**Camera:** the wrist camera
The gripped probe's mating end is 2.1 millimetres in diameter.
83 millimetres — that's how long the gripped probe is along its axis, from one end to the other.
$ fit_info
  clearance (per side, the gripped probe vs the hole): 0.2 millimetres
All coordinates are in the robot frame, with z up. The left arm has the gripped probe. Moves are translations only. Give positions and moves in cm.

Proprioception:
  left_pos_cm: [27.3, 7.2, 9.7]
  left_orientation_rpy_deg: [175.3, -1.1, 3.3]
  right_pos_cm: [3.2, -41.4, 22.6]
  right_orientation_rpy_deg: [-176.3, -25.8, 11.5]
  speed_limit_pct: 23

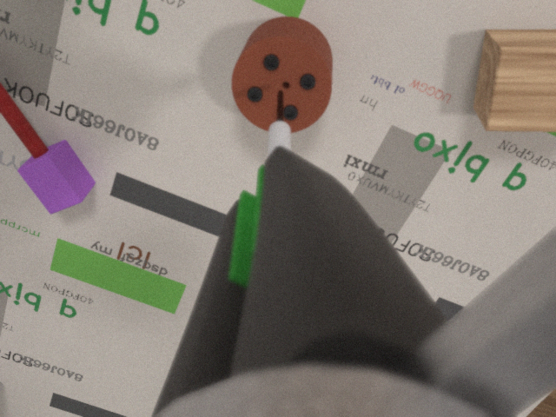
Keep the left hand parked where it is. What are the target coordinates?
[27.3, 7.2, 9.7]

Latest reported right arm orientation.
[-176.3, -25.8, 11.5]
